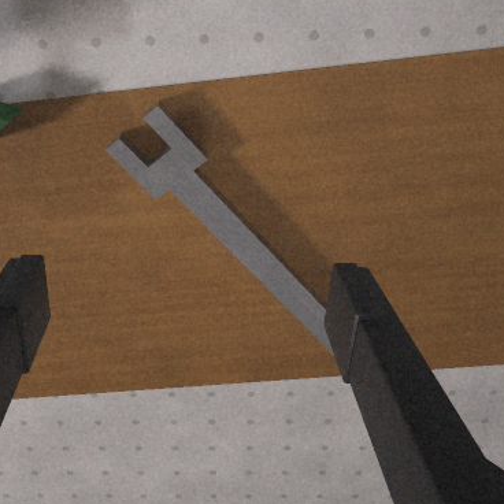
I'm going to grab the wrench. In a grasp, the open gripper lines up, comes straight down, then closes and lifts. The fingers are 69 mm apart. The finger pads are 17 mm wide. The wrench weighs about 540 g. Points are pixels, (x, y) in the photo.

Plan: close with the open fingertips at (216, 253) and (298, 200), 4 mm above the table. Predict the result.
It's held firmly, and lifts cleanly.
